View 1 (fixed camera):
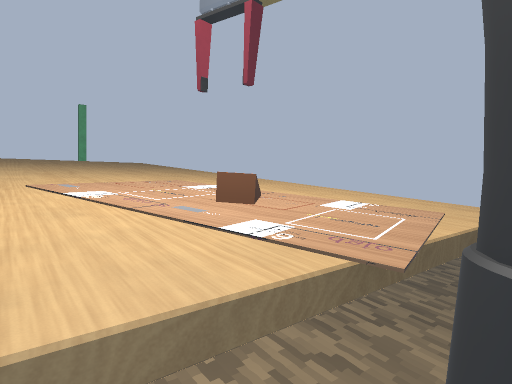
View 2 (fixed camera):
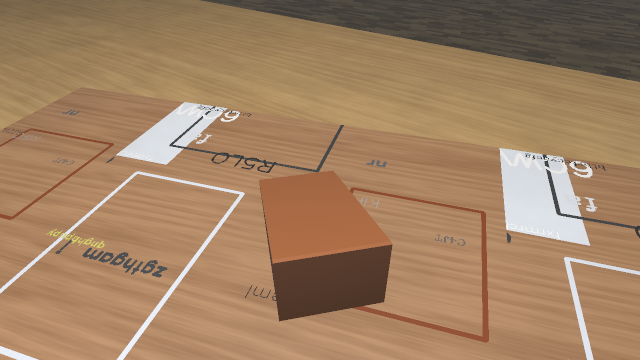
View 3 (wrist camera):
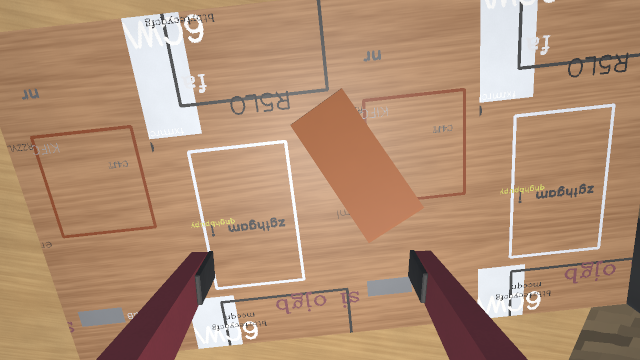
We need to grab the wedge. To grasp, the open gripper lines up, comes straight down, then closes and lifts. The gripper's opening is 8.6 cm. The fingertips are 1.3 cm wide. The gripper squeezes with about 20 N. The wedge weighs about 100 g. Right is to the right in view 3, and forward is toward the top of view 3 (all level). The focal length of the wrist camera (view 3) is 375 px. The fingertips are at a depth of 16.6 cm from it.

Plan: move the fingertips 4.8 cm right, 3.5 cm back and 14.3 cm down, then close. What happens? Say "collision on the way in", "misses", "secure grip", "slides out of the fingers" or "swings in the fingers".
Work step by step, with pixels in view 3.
Open fingertips: (318, 217) and (421, 217)
Their height above the table: 1.3 cm
Way in: clear.
The fingers overlap it by 2.6 cm from their tips.
They meet a corner or a slope.
That's too steep for friction to hold.
Answer: slides out of the fingers

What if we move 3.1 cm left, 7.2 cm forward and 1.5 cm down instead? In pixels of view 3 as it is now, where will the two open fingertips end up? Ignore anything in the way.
(137, 96) and (339, 96)
